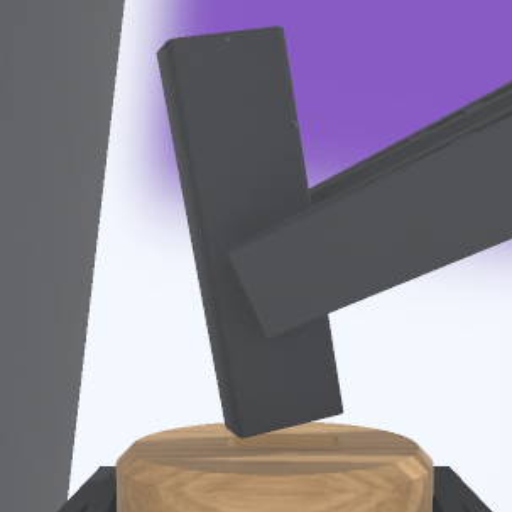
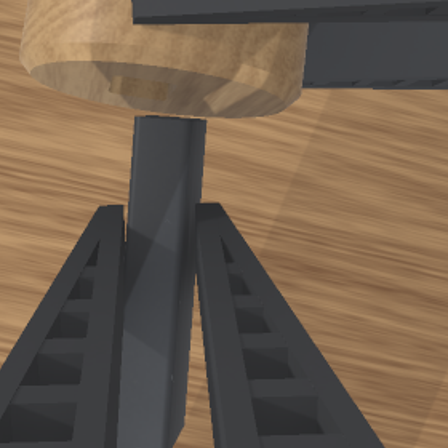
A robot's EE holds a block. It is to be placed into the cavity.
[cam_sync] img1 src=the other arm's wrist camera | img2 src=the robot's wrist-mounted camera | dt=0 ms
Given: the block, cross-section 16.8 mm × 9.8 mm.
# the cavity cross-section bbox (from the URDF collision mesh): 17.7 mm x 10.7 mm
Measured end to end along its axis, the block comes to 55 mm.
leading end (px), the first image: x=284, y=420
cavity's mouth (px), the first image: x=283, y=440
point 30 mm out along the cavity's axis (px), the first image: x=283, y=249
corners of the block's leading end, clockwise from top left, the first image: x=223, y=427, x=323, y=403, x=346, y=413, x=240, y=439
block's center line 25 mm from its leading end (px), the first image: x=256, y=256
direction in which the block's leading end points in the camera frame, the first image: [0.17, 0.96, 0.20]
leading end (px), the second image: x=172, y=117
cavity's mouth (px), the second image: x=141, y=88
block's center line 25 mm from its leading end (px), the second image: x=161, y=261
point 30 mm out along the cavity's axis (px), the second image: x=116, y=264
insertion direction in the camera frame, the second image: [0.13, -0.98, 0.15]
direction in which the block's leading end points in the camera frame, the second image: [0.07, -1.00, -0.02]
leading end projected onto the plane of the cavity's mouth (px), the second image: x=175, y=94
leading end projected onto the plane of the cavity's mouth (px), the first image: x=284, y=447
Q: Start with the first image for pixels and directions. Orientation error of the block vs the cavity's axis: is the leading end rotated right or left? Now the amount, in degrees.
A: right, 10 degrees
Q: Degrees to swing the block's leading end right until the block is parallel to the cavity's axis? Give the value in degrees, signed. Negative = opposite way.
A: -10
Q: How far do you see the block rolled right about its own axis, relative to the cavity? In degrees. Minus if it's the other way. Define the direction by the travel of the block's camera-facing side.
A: 18
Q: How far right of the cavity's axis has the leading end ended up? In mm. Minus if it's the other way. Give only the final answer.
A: 0
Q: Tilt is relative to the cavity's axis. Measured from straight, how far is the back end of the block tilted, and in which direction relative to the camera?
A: 5°, toward the camera
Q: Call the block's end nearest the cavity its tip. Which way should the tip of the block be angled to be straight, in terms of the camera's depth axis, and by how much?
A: Toward the camera, 5°
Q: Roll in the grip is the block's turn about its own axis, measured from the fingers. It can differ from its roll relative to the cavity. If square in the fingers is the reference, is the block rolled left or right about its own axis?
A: right
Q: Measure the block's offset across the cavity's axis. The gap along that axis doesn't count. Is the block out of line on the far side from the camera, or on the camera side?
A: On the camera side, 6 mm.
